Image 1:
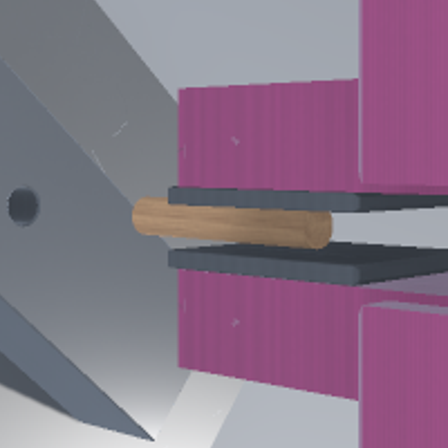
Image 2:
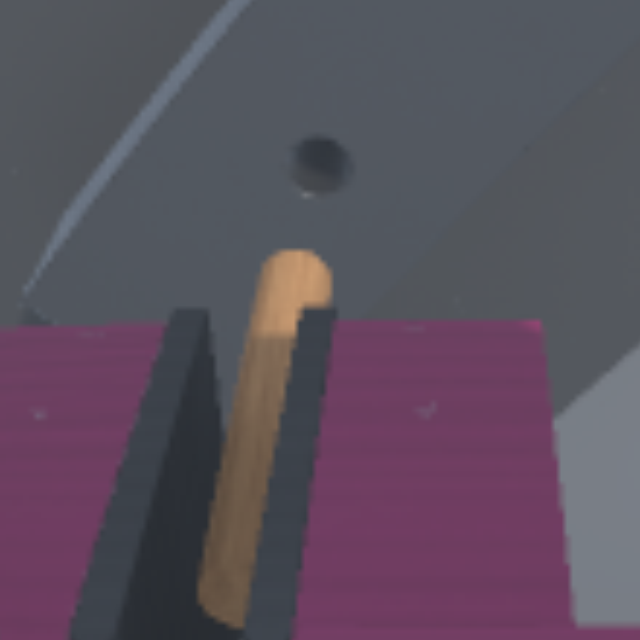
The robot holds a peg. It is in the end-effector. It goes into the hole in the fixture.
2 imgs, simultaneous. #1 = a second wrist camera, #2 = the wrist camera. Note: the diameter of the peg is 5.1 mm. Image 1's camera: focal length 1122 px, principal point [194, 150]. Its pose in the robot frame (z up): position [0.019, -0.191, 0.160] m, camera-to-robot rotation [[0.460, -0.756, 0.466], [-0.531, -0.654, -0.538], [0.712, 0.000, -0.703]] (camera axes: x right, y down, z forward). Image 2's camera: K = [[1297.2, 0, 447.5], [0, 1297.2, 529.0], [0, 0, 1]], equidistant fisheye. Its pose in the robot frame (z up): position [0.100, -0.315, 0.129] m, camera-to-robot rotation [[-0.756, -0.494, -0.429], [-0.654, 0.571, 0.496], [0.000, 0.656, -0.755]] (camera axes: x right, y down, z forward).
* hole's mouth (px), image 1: [23, 205]
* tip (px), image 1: [146, 215]
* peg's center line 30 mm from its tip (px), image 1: [317, 226]
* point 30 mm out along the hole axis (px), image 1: [165, 214]
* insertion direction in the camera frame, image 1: [-0.71, 0.00, 0.70]
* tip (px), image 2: [295, 281]
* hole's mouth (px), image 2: [318, 168]
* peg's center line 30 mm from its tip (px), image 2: [245, 593]
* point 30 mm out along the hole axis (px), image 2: [281, 357]
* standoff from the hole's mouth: 24 mm
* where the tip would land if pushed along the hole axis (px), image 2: [323, 143]
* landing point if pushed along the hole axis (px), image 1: [37, 208]
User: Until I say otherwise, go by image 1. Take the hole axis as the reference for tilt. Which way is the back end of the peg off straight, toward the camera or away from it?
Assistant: Toward the camera, by 3°.
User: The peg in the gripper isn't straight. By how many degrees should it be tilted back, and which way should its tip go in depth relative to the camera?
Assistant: 3°, tip toward the camera
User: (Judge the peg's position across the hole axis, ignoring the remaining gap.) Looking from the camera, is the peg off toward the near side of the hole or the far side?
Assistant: Far side
